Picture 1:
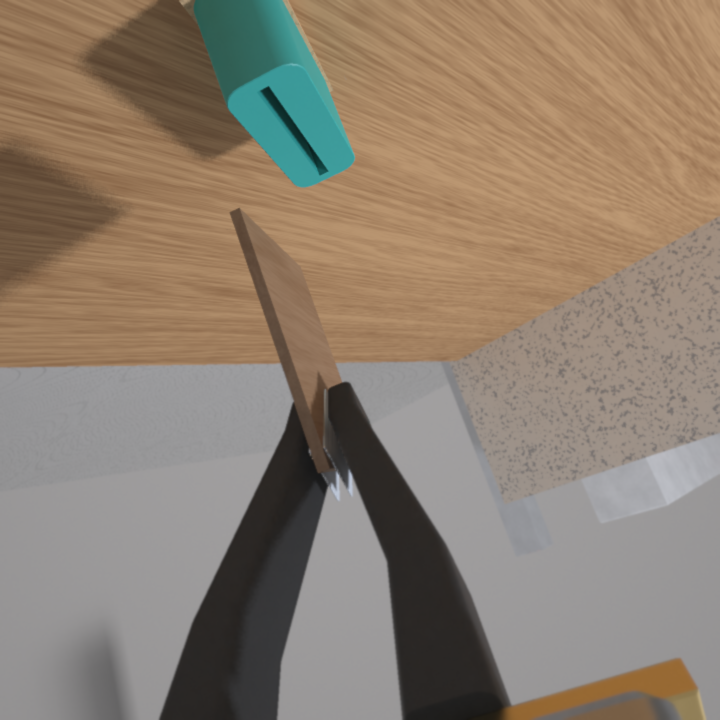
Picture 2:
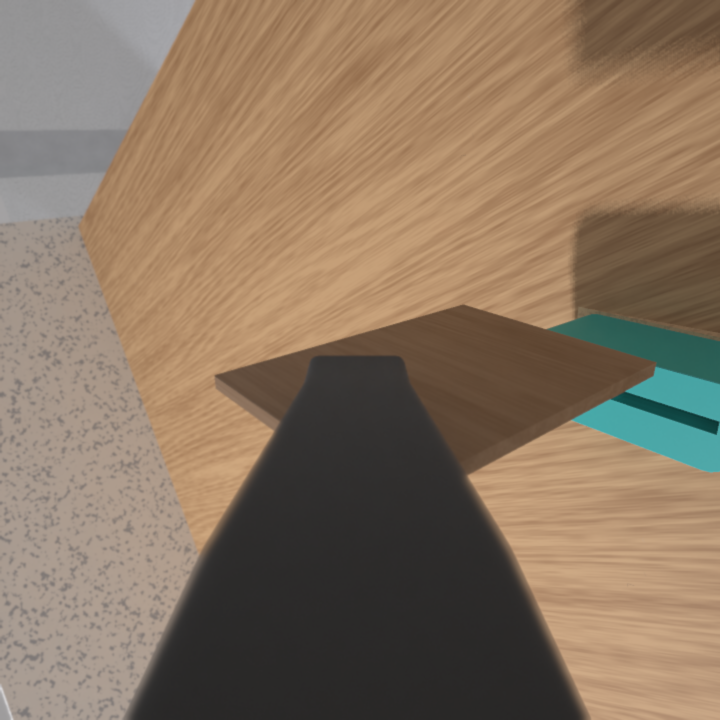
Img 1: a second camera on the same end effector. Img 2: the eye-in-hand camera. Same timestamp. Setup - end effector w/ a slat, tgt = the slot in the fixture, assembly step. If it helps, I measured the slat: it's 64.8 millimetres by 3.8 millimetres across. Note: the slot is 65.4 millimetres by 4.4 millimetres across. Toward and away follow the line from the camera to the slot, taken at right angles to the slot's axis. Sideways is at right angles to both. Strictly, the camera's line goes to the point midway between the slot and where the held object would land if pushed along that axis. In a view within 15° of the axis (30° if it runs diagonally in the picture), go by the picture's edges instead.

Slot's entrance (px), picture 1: (297, 137)
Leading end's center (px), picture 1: (269, 242)
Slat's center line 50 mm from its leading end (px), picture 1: (311, 362)
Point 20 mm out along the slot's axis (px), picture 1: (315, 183)
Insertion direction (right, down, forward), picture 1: [-0.34, -0.92, 0.19]
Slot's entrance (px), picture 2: (612, 394)
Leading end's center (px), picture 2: (546, 335)
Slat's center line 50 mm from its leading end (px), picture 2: (425, 380)
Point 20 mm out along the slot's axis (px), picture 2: (577, 411)
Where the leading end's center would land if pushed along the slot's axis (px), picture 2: (604, 315)
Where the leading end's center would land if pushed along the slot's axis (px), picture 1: (245, 173)
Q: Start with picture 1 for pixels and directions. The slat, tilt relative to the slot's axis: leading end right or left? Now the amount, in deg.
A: 0 degrees
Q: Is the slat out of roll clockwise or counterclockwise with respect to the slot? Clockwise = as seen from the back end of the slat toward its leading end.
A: Clockwise
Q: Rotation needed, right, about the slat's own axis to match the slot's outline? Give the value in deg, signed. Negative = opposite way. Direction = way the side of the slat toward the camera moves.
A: -2
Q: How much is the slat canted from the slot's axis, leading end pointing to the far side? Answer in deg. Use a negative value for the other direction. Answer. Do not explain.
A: +1
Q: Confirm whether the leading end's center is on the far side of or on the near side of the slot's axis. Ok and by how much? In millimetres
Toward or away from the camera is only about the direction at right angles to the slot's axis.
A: Far side, 11.8 mm
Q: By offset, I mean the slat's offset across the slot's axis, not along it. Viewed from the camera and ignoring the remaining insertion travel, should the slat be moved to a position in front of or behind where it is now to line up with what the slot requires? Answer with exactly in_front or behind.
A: in_front
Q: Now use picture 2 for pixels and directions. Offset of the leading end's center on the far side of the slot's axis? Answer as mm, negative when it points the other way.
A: -9.7
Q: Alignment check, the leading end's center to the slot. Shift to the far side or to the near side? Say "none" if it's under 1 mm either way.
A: Far side
